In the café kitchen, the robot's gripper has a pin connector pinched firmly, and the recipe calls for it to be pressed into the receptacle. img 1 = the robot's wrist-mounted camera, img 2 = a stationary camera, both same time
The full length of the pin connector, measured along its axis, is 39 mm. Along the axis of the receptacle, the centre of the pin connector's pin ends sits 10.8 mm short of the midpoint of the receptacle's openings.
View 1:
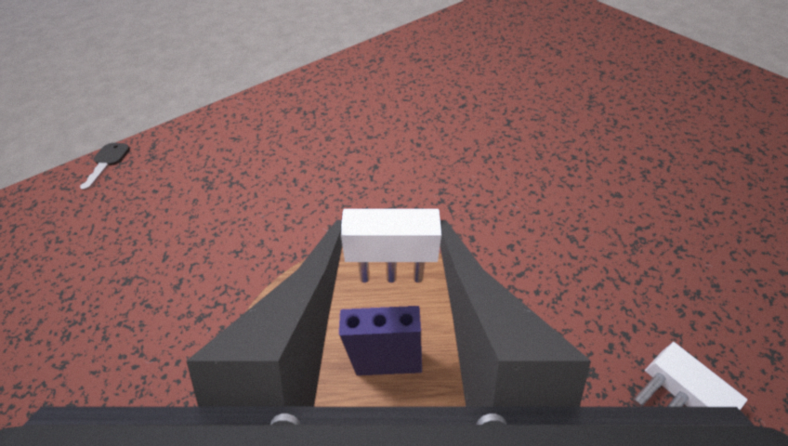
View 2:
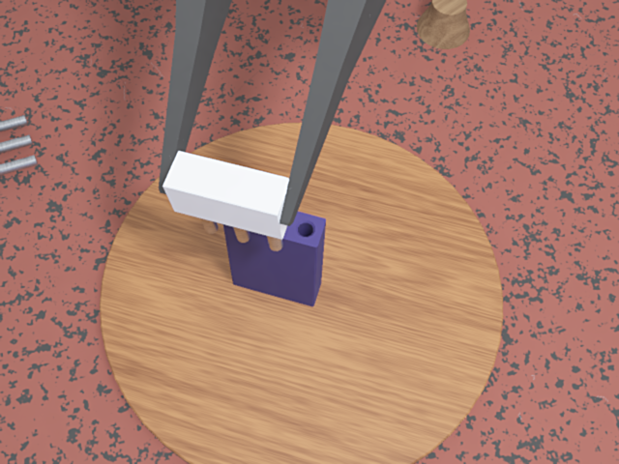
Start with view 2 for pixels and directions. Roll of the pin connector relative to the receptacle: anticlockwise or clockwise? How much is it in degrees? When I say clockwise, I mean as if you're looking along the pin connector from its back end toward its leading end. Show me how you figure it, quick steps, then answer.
Across its leading end, its midline runs from (205, 226) to (282, 246)
Matched to the receptacle, that would run from (205, 227) to (282, 245)
So it's rolled about 1° clockwise
Final answer: 1 degree clockwise
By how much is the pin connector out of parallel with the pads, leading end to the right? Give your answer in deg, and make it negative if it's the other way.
0
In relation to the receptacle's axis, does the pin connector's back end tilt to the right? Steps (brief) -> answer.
Leading end at (243, 236)
30 mm back along its center line: (230, 195)
If it were straight, that would be at (238, 192)
The difference has a component of 7.9 px to the left
At about 3.19 px/mm, that's 7.9 / 3.19 = 2.5 mm
Its back end leans asin(2.5 / 30) = 5° that way, so its leading end points to the right
Final answer: No
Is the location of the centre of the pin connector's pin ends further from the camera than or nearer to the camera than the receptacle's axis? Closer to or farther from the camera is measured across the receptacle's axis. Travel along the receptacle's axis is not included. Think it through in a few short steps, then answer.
View 2: leading end at (243, 236), receptacle at (274, 220)
View 1: leading end at (391, 278), receptacle at (379, 320)
Let g be the gap along the axis, d the offset away from view 2's camera, and s the offset to the right in view 2
s ≈ -11.4 mm
In view 2 it looks -5.1 mm out along the axis: 0.48 g + 0.88 d + 0.04 s = -5.1
In view 1 it looks 16.6 mm out along the axis: 0.42 g - 0.89 d - 0.17 s = 16.6
Solving: g = 11.0 mm, d = -11.3 mm
Final answer: Nearer
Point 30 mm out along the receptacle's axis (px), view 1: (372, 287)
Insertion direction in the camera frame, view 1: [0.06, 0.62, 0.79]
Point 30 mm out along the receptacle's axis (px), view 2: (272, 177)
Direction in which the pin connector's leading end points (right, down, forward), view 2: [0.06, 0.43, 0.90]
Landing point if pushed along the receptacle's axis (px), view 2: (245, 250)
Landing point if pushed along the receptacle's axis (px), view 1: (393, 290)
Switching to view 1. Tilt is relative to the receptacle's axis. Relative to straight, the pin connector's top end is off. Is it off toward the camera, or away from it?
away
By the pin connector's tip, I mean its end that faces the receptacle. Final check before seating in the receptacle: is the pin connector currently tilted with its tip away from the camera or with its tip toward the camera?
It is tilted with its tip 3° toward the camera.
